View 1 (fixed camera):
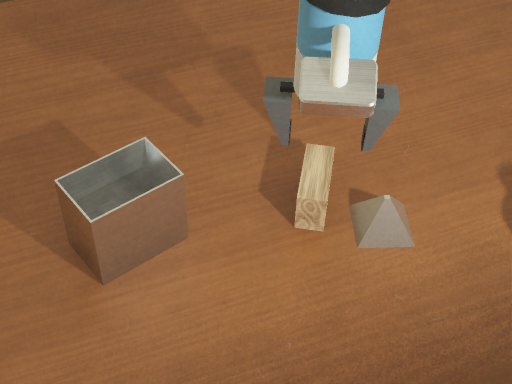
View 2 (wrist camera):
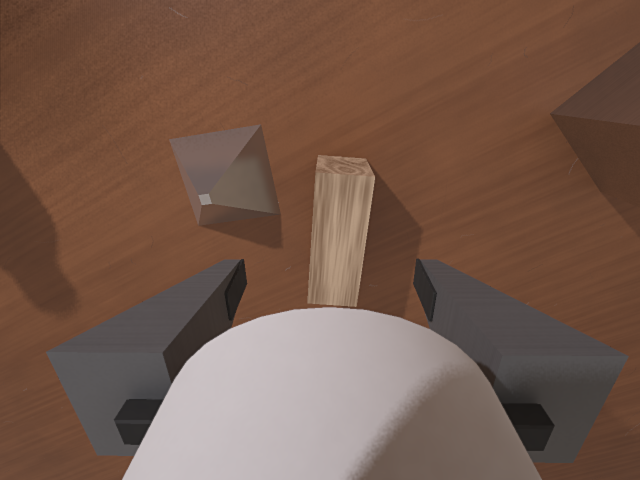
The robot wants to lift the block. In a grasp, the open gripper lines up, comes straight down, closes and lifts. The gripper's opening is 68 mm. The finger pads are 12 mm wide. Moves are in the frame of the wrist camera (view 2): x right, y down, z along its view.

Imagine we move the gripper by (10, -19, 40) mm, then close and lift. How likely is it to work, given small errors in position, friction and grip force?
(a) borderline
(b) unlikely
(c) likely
b
